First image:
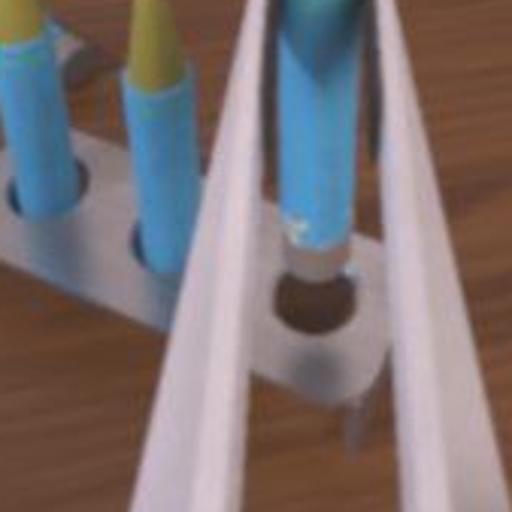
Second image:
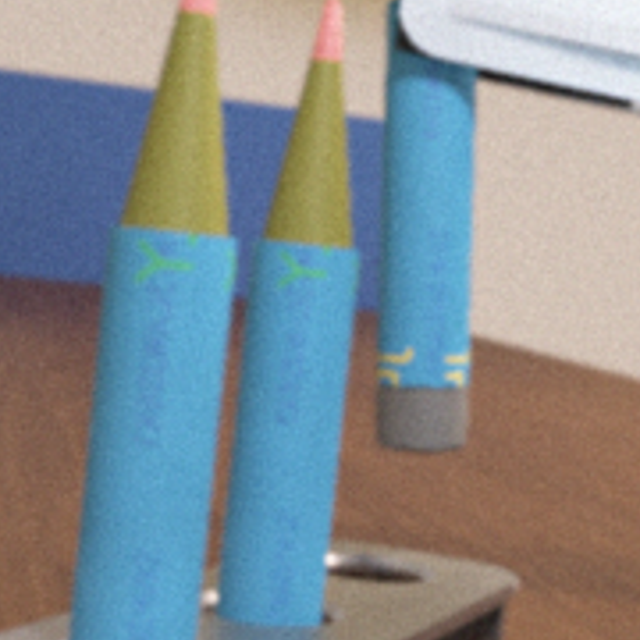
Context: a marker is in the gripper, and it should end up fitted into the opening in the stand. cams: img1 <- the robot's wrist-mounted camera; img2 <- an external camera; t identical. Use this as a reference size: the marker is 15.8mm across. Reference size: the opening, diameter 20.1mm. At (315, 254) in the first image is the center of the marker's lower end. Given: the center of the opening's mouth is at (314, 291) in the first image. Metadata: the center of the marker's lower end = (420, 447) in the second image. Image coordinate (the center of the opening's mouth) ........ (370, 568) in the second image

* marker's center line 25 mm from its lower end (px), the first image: (317, 169)
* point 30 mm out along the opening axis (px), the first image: (315, 205)
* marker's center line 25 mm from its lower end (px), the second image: (424, 303)
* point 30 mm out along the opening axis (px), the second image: (388, 396)
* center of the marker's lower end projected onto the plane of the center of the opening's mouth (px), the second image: (406, 571)
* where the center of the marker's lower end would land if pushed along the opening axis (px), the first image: (315, 316)
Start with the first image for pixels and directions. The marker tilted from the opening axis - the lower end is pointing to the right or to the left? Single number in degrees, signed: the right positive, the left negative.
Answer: 0
